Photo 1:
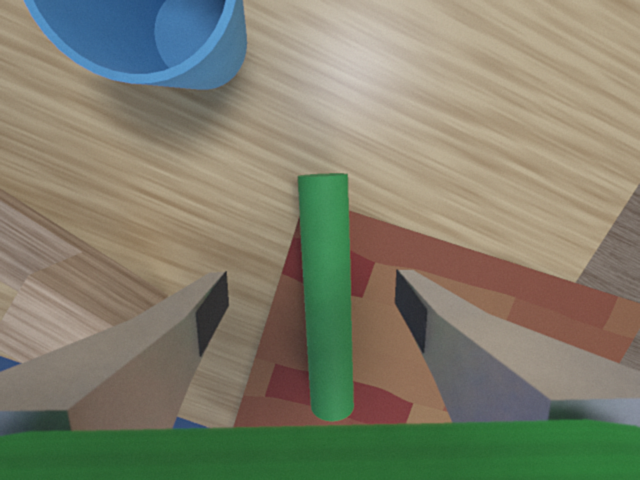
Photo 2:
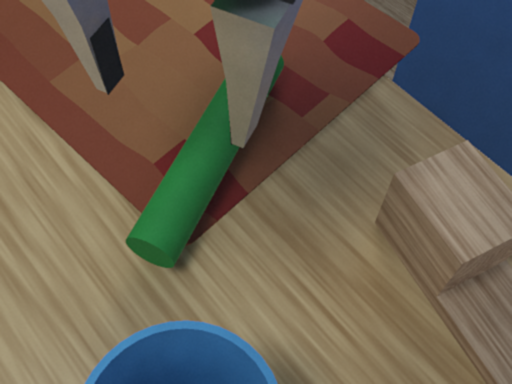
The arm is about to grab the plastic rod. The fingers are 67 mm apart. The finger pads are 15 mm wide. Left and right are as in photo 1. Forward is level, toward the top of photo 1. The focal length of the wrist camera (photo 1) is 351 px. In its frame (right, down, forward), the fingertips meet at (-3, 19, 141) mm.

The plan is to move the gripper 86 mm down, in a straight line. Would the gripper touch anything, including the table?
No

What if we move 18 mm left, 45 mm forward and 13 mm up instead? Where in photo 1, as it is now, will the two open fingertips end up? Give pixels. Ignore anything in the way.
(154, 177) and (357, 176)

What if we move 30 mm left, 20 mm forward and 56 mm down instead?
(194, 215) and (318, 214)

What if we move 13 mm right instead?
(261, 288) and (427, 286)

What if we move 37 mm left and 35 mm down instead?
(168, 262) and (304, 261)

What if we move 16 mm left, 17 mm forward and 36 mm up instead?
(139, 278) and (371, 275)

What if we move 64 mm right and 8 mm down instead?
(384, 280) and (540, 278)

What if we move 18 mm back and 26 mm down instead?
(242, 303) and (381, 301)

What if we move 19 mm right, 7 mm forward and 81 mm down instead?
(287, 228) and (395, 227)
